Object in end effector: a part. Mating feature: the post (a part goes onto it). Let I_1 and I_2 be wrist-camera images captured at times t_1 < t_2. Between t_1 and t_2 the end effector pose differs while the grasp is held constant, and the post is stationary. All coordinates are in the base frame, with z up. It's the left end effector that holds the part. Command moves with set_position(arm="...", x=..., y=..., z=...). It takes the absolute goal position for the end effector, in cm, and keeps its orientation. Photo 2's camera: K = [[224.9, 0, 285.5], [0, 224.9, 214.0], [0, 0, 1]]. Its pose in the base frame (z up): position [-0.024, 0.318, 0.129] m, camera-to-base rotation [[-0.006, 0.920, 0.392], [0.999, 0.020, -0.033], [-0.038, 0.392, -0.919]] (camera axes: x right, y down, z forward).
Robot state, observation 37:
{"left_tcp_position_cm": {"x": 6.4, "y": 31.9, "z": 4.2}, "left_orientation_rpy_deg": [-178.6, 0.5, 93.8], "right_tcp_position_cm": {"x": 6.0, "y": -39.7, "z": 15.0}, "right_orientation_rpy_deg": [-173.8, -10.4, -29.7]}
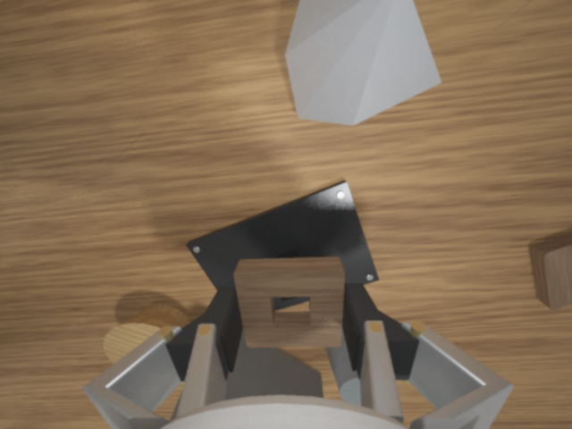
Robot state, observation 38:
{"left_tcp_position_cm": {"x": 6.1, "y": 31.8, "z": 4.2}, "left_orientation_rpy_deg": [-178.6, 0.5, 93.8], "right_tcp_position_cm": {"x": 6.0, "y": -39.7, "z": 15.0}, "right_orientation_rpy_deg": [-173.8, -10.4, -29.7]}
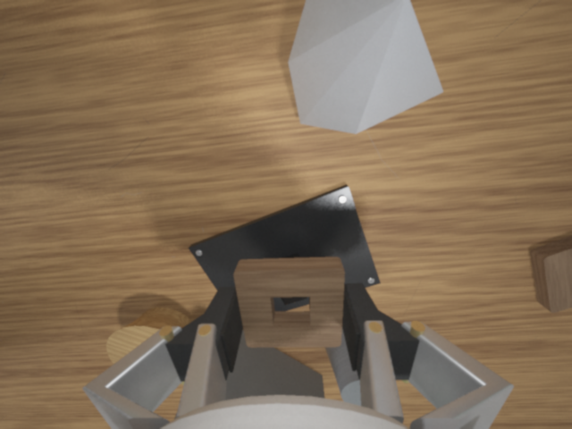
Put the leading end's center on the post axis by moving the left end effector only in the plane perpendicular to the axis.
set_position(arm="left", x=6.1, y=31.8, z=4.2)
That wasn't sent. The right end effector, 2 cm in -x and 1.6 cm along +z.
set_position(arm="right", x=4.0, y=-39.7, z=16.6)
